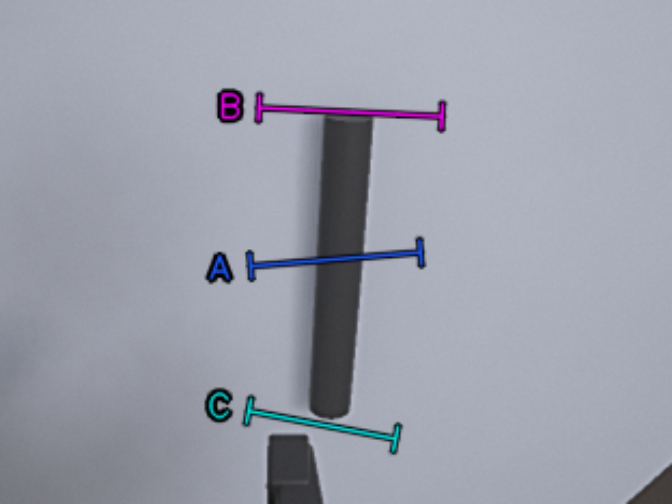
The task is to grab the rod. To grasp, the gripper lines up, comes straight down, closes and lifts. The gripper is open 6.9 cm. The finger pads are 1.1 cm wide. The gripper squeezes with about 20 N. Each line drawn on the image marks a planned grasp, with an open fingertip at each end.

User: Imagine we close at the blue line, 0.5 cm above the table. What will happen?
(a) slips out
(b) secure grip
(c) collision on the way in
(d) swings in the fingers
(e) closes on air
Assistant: b
